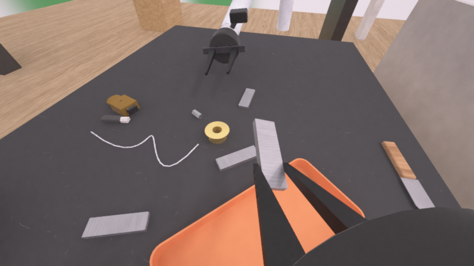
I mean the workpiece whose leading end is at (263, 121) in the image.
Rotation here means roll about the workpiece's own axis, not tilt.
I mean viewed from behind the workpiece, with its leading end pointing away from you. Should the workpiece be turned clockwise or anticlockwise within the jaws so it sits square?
anticlockwise
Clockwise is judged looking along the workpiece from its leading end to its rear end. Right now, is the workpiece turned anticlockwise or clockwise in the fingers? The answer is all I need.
anticlockwise
